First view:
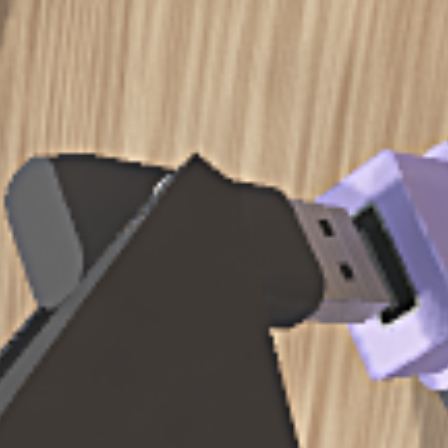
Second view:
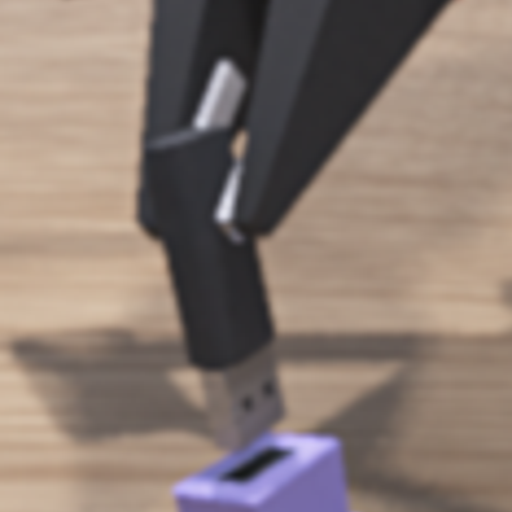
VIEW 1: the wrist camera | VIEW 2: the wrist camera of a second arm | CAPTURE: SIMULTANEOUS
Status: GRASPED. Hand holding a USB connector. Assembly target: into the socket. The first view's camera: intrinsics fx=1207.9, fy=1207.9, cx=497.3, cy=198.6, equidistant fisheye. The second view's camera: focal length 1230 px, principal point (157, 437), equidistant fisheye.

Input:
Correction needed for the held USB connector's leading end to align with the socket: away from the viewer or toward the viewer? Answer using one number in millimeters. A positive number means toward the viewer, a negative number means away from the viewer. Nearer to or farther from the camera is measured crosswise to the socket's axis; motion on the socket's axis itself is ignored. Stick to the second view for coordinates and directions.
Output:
0.1
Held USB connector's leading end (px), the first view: (354, 265)
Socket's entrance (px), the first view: (378, 265)
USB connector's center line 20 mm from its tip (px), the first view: (226, 251)
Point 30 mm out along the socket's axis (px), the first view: (185, 260)
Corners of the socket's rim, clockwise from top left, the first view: (340, 226), (372, 204), (418, 305), (384, 327)
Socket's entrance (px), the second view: (257, 464)
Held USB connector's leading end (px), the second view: (252, 434)
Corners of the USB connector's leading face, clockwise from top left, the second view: (215, 451), (261, 416), (288, 417), (242, 453)
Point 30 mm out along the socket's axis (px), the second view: (221, 254)
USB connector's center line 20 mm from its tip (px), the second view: (222, 296)
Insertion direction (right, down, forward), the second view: [0.18, 0.93, 0.33]
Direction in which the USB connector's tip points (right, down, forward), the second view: [0.23, 0.91, 0.35]
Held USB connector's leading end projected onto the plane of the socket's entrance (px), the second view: (257, 464)
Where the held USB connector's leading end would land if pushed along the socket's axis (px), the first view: (378, 265)
